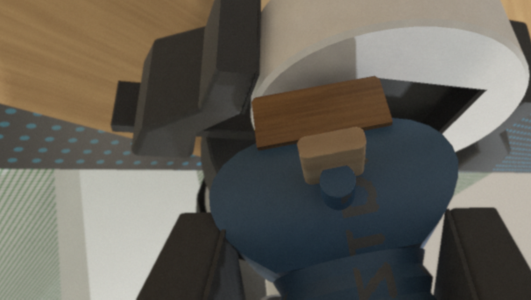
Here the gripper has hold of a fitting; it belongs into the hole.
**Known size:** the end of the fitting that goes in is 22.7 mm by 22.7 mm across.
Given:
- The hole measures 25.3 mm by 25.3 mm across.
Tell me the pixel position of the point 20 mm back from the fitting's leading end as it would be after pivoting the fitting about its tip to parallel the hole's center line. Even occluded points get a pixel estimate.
[327, 215]
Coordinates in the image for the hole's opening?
[402, 117]
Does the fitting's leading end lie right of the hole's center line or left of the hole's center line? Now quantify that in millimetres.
17 mm left
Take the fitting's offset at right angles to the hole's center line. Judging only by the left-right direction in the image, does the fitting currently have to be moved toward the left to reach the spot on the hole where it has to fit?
No
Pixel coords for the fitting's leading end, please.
[318, 115]
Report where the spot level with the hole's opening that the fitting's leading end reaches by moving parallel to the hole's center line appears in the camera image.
[317, 100]
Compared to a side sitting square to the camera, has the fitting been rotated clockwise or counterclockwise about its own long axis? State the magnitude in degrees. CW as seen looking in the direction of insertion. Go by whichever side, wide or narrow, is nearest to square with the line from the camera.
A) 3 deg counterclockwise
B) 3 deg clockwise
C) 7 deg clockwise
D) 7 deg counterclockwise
B
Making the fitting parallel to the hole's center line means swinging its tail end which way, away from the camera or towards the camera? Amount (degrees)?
2 deg towards
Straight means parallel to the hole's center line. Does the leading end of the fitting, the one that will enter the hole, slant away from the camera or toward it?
toward
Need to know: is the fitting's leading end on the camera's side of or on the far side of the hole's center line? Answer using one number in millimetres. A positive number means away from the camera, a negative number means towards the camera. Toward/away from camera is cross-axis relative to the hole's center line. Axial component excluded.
-12
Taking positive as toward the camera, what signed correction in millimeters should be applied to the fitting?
-12 mm
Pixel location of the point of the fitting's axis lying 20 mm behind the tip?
[339, 214]
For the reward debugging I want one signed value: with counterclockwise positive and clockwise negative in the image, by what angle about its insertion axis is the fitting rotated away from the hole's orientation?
19°
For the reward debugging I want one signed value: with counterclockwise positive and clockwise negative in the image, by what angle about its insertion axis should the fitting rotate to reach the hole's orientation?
-19°
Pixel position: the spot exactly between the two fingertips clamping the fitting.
[338, 261]
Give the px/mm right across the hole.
4.6
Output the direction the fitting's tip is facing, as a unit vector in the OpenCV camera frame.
[-0.19, -0.83, 0.53]
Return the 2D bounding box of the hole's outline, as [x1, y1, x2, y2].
[330, 79, 482, 147]
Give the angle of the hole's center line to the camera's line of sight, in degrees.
61
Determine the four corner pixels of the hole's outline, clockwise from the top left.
[370, 79], [482, 91], [426, 147], [330, 141]
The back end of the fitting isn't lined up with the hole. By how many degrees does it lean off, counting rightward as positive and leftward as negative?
+5°
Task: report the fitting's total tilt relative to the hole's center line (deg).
6
